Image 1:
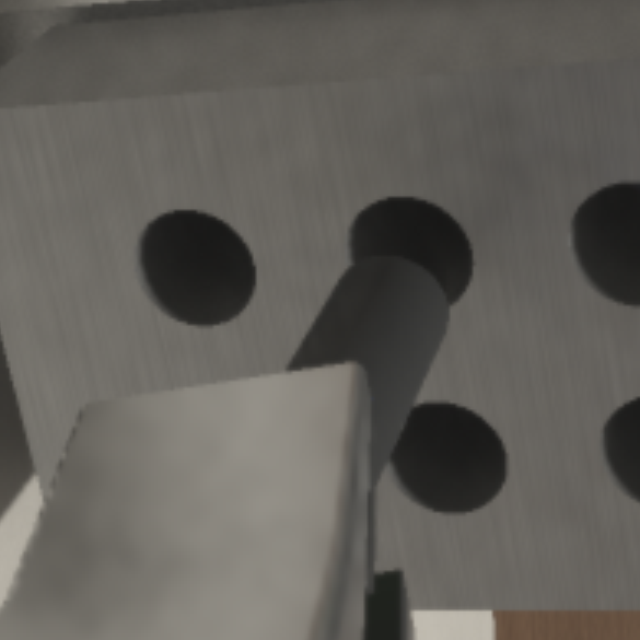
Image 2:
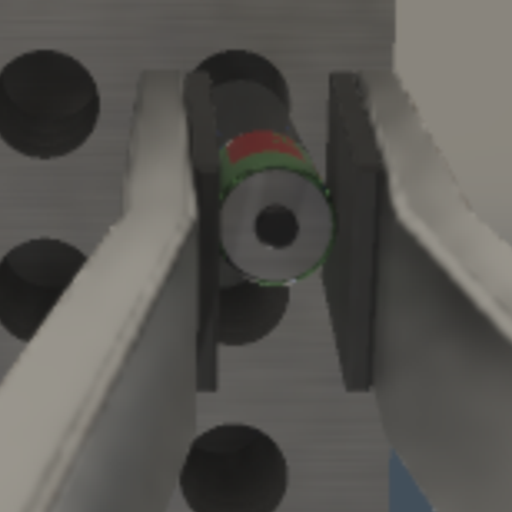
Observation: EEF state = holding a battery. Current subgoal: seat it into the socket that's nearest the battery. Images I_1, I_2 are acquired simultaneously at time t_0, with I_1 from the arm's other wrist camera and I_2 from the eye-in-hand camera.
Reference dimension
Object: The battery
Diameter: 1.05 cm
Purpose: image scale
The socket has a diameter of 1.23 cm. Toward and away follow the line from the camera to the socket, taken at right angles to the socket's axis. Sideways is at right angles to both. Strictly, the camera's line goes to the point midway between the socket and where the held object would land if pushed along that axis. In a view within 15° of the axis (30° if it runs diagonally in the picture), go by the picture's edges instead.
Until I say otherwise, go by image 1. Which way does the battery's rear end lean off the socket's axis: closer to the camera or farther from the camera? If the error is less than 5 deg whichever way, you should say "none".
none
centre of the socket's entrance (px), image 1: [408, 257]
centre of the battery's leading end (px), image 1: [391, 307]
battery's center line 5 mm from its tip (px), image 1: [377, 334]
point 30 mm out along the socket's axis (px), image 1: [320, 422]
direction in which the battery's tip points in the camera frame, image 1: [0.22, -0.34, 0.91]
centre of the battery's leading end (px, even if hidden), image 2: [239, 128]
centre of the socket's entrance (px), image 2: [235, 104]
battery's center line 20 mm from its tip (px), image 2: [254, 167]
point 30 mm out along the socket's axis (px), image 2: [256, 158]
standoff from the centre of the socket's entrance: 9.9 mm
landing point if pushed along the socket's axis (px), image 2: [233, 112]
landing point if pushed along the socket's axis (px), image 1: [417, 258]
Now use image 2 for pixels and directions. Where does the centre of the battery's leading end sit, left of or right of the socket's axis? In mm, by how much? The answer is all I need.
0.2 mm left
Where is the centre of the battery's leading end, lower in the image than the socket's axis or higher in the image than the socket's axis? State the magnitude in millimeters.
0.9 mm lower
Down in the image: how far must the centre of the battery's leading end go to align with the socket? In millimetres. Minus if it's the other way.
-0.9
